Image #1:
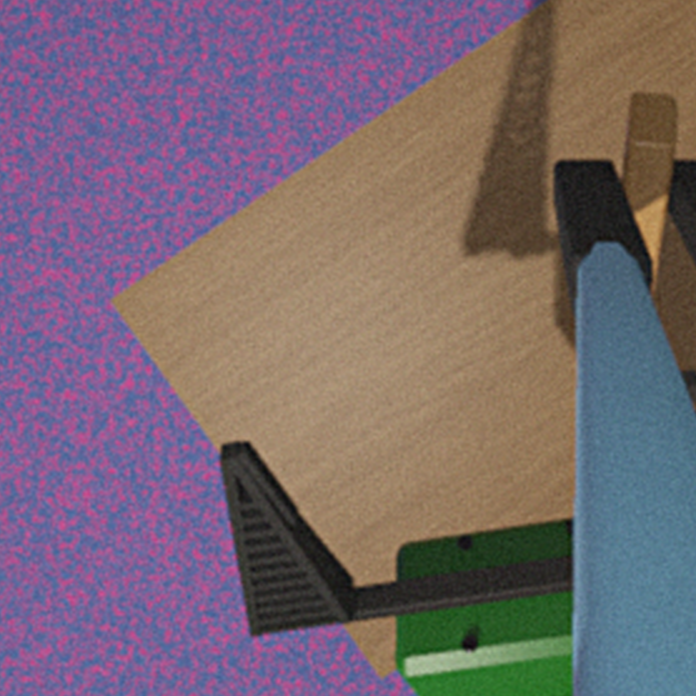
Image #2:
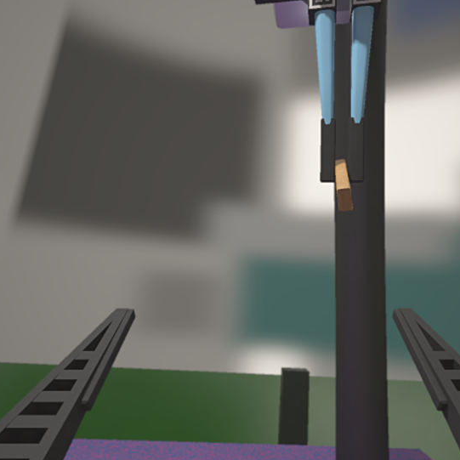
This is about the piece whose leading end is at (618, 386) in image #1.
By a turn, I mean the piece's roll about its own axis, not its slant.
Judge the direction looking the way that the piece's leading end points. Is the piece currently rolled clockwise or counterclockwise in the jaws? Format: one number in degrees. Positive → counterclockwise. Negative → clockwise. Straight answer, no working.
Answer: -8

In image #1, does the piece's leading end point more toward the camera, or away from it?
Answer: away
